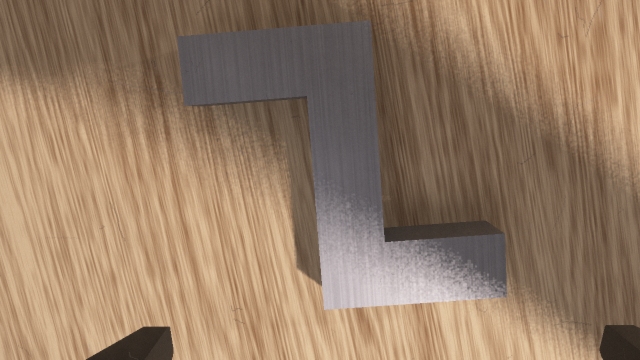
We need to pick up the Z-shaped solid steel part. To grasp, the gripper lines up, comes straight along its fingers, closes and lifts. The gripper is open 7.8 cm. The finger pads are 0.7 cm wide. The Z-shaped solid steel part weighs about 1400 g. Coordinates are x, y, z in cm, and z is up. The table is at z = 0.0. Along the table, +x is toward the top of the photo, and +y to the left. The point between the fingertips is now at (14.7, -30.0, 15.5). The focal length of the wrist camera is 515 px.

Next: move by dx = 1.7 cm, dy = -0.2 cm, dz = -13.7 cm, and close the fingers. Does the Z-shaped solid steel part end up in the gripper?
Yes

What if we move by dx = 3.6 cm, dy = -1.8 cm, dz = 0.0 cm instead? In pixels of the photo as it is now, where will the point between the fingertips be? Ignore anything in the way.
(491, 140)
